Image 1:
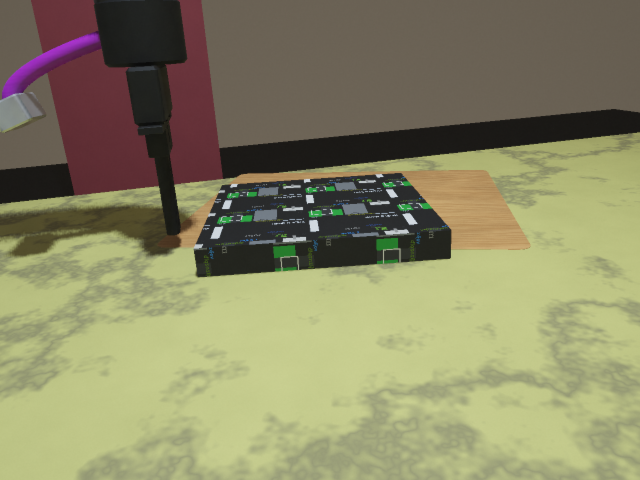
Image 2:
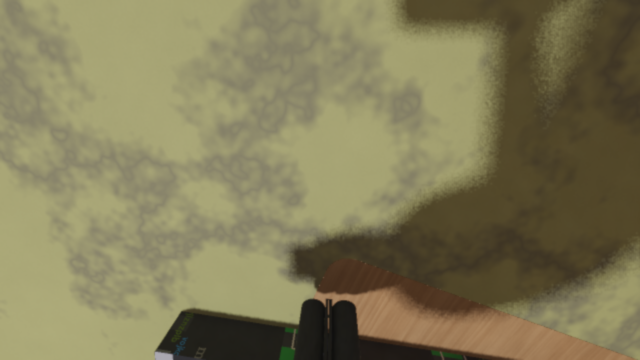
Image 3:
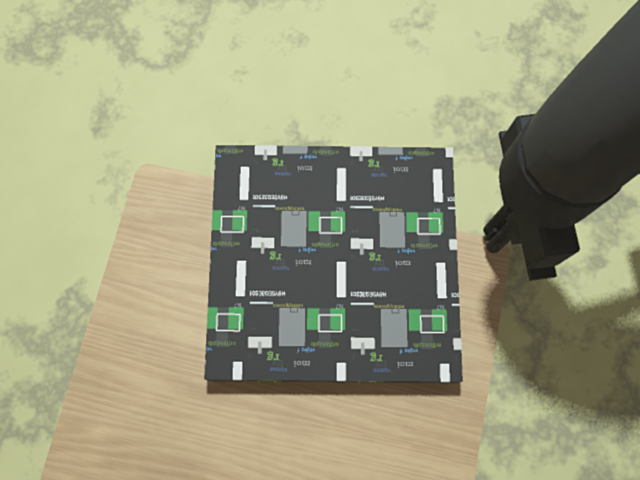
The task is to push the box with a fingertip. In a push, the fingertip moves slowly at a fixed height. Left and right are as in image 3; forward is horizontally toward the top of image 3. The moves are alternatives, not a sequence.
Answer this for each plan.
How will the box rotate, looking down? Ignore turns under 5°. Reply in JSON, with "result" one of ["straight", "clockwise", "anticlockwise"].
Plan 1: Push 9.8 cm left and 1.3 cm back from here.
{"result": "straight"}
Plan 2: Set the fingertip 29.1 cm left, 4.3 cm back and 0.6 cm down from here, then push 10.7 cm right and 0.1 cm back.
{"result": "anticlockwise"}
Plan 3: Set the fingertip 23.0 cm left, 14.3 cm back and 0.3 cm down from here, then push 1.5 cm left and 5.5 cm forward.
{"result": "clockwise"}
